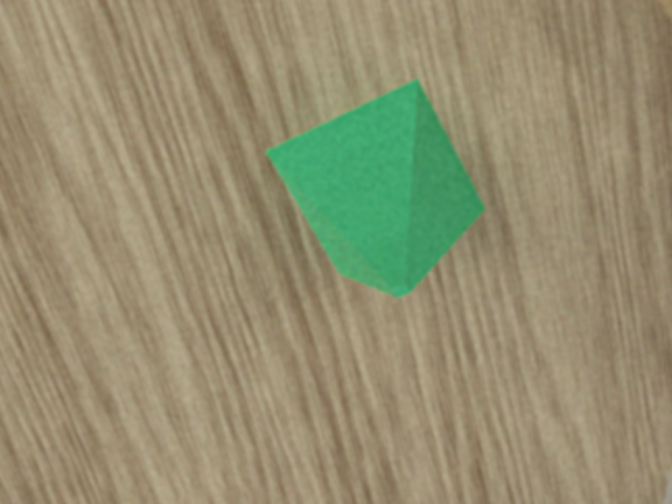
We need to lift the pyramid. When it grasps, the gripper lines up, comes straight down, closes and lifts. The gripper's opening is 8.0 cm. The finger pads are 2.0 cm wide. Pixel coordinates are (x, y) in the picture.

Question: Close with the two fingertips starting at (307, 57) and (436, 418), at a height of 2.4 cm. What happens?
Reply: It's held firmly, and lifts cleanly.
